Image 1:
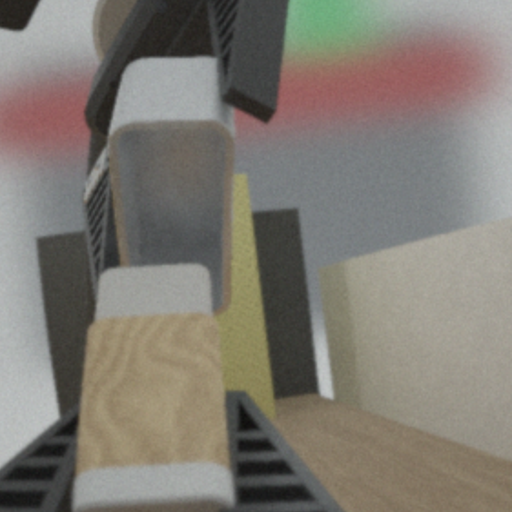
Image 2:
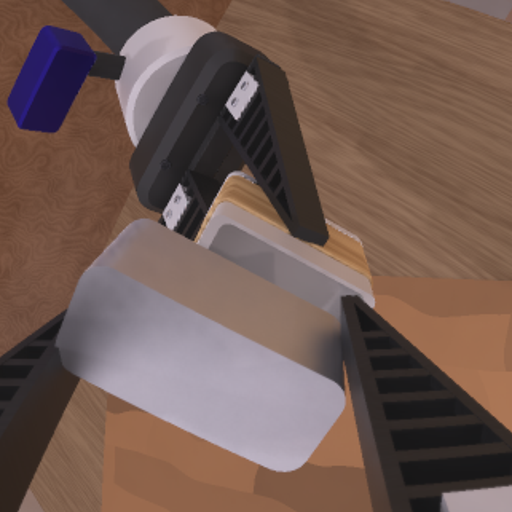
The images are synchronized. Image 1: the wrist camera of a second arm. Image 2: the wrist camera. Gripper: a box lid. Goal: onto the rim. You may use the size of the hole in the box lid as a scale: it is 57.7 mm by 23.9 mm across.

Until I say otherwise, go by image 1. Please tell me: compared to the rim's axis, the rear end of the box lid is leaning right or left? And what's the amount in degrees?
1 degree right
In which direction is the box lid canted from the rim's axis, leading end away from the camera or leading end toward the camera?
away
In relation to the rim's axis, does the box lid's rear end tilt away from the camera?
no
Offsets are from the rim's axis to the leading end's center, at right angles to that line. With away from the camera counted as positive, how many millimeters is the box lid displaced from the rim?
-15.9 mm
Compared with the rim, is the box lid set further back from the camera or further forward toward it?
Further forward
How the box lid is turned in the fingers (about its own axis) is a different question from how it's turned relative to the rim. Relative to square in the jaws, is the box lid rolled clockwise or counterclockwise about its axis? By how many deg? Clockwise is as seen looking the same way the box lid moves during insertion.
30 degrees clockwise
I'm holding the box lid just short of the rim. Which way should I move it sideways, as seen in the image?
Left.
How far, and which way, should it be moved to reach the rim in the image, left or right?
2.4 mm left
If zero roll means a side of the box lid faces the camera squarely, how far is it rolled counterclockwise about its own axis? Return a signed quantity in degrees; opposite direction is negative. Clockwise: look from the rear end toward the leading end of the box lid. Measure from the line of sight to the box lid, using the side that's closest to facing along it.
-4
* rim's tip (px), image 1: [163, 360]
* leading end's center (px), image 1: [174, 230]
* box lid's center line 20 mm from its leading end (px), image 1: [177, 183]
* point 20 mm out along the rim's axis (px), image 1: [163, 301]
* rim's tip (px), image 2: [281, 286]
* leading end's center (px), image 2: [219, 312]
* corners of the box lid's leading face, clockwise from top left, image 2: [134, 209], [350, 323], [297, 402], [95, 299]
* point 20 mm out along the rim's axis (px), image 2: [279, 315]
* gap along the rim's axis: 28.0 mm
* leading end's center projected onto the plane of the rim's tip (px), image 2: [229, 272]
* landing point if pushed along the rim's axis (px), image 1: [174, 309]
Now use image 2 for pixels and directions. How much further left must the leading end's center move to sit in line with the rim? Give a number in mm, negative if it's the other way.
-16.0
